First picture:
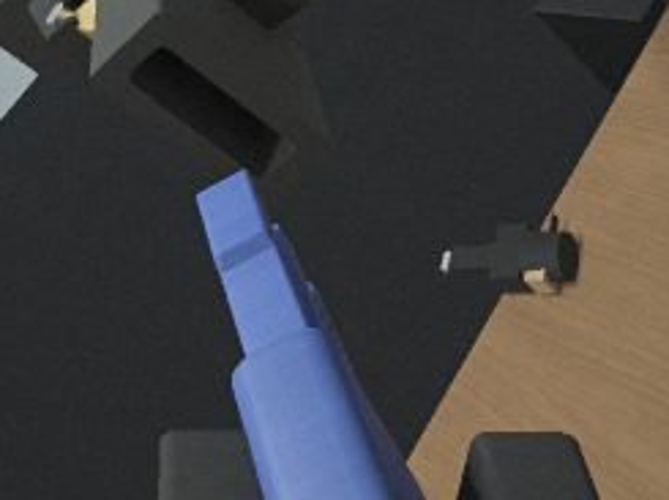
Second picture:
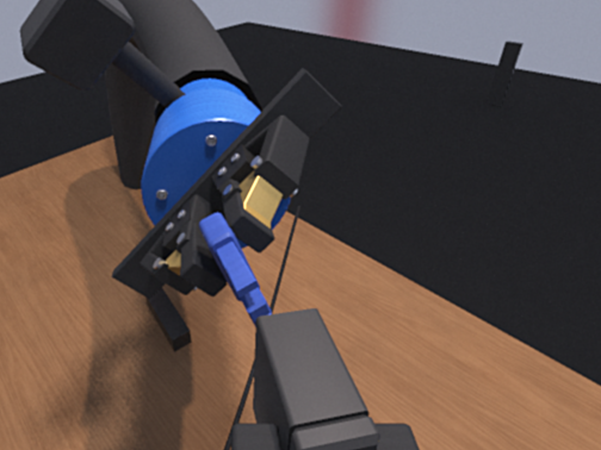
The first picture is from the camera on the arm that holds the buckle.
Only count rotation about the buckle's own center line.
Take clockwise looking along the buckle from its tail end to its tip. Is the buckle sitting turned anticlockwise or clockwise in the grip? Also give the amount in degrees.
26° anticlockwise
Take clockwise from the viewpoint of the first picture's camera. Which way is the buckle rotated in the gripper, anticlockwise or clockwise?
Anticlockwise
